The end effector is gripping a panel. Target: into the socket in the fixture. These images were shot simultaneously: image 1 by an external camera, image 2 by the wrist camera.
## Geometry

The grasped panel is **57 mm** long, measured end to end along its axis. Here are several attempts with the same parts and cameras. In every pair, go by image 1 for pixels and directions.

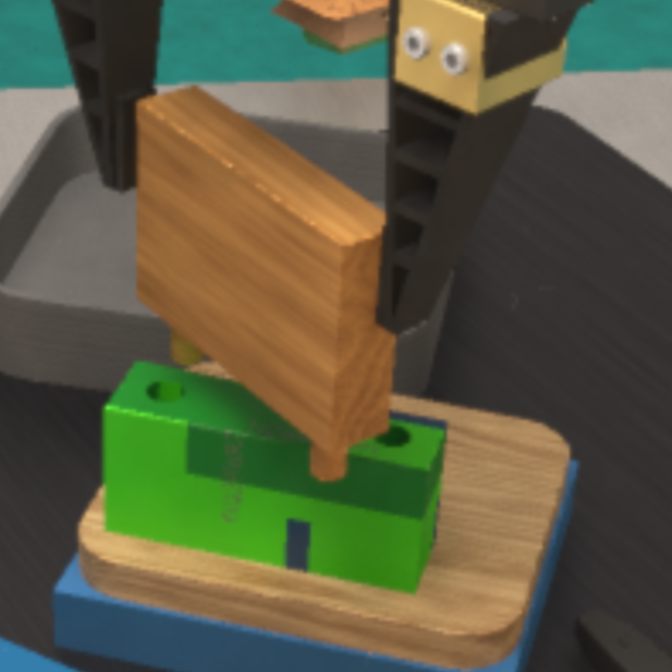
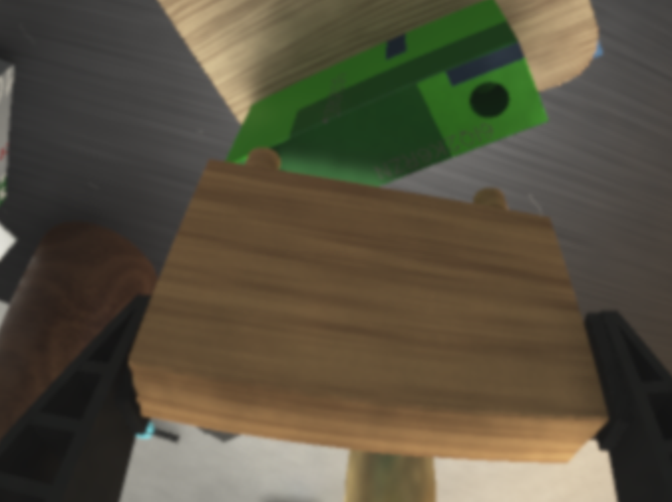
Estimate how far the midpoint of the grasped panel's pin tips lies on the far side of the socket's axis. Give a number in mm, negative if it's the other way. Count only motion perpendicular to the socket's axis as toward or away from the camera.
-4.8
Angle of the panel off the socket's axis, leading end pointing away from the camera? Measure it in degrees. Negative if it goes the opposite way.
2
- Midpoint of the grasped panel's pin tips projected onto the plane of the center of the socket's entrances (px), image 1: (254, 425)
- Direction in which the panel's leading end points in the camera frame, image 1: [-0.08, 0.84, 0.54]

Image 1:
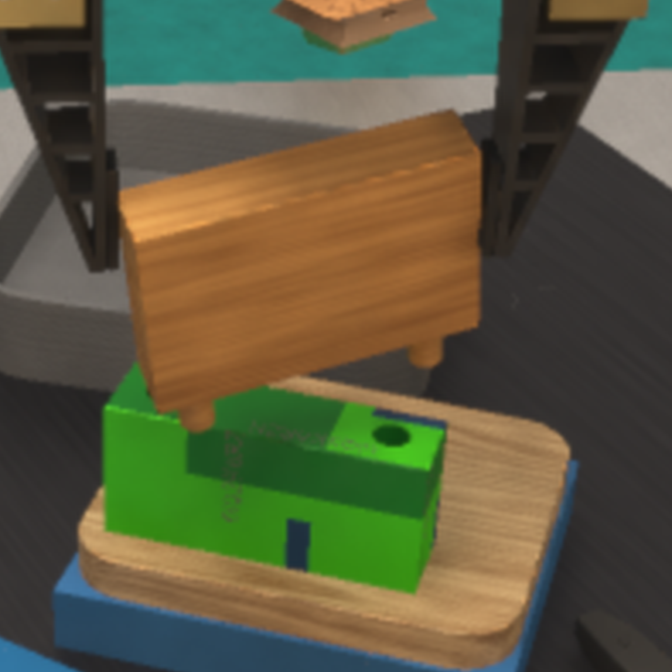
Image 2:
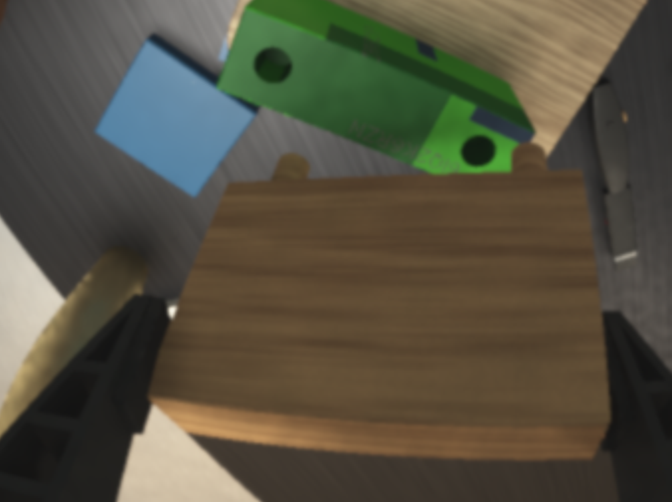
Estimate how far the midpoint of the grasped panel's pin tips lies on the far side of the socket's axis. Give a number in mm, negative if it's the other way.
-5.2
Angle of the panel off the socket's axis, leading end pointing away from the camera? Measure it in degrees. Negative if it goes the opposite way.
15
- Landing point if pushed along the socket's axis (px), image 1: (309, 429)
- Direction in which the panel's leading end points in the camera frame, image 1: [-0.01, 0.69, 0.72]
